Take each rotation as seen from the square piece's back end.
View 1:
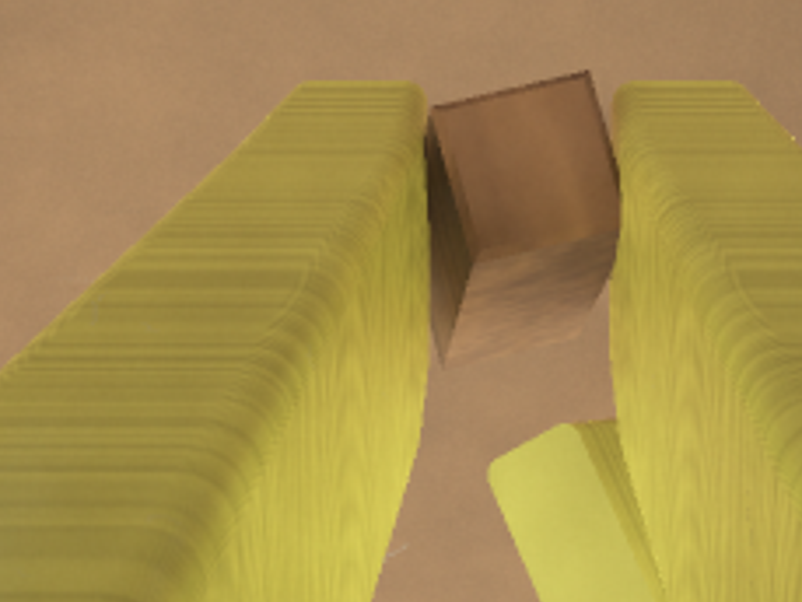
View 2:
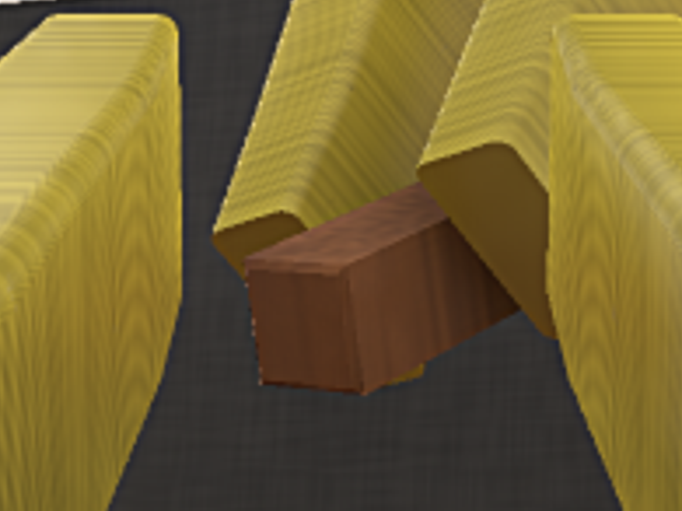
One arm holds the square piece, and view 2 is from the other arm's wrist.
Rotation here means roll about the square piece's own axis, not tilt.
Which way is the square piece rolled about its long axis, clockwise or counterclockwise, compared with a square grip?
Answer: counterclockwise
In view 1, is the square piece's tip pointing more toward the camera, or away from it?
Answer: away
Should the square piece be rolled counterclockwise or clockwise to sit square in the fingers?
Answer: clockwise
